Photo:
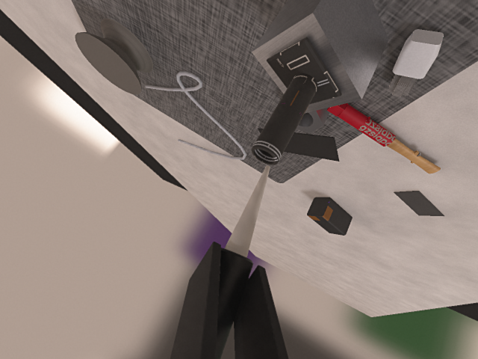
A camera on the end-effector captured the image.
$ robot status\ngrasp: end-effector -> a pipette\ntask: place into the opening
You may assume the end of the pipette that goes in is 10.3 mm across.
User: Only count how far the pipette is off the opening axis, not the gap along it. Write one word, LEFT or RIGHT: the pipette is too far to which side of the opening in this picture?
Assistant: RIGHT
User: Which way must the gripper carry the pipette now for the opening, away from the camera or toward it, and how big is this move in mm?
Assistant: Toward the camera, 7 mm.
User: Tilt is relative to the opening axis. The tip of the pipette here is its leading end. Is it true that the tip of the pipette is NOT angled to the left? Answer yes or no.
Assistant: no
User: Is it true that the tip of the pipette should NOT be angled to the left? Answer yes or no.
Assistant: yes
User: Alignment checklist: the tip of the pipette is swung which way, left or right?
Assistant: left
